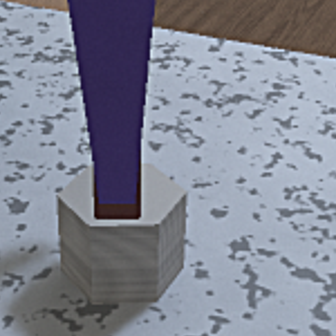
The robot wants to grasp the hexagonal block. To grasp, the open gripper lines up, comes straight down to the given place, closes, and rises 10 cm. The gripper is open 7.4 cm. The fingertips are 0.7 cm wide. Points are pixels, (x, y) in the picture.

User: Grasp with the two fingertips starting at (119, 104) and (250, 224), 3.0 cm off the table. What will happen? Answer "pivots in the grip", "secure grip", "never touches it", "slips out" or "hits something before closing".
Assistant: never touches it
